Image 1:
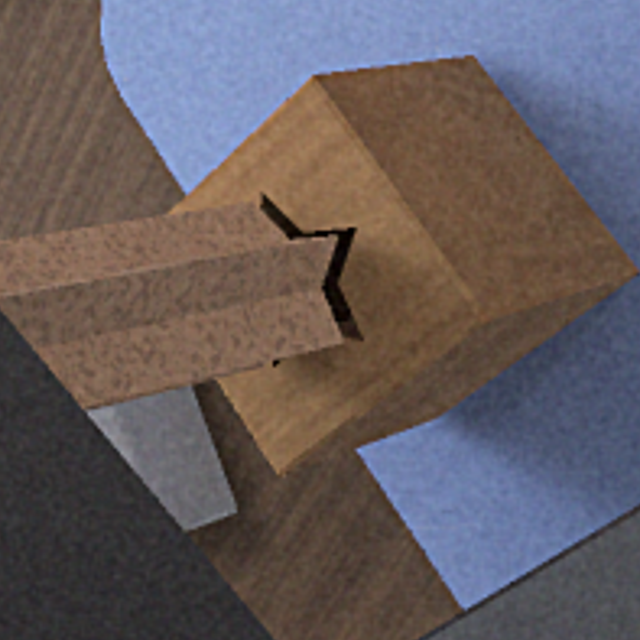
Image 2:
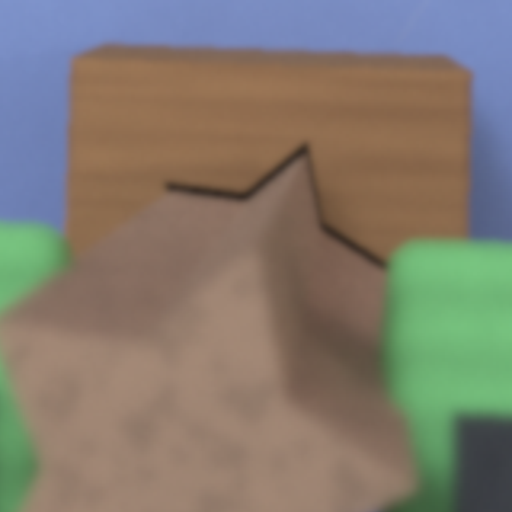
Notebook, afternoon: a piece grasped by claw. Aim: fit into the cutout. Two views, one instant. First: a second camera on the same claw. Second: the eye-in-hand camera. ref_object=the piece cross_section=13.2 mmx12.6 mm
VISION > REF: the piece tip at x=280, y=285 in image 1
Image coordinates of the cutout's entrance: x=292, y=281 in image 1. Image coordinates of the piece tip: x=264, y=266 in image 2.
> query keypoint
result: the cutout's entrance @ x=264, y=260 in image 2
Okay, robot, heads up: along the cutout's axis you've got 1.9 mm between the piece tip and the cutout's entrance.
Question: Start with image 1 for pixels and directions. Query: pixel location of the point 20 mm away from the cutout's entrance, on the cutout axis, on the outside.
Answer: x=131, y=322

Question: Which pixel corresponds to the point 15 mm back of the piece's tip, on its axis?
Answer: x=152, y=312

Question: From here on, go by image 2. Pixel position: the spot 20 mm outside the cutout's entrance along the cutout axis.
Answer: x=258, y=312

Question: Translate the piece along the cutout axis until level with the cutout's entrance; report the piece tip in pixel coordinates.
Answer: x=265, y=262

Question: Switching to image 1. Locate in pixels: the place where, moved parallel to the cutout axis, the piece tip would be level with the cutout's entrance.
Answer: x=294, y=282

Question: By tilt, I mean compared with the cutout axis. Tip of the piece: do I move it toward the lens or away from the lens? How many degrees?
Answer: Away from the lens, 2°

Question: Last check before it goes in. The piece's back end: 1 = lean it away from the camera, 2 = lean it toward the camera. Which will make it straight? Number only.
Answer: 2

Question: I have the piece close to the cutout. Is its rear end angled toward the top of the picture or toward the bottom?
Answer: Top

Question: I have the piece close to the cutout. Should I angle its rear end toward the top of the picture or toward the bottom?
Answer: Bottom

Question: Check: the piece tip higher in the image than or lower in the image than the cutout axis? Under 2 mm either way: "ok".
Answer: ok

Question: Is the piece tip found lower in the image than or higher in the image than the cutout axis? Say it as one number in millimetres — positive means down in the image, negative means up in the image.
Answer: 0.1

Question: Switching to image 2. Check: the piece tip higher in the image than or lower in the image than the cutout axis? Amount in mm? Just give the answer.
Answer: 0.1 mm lower
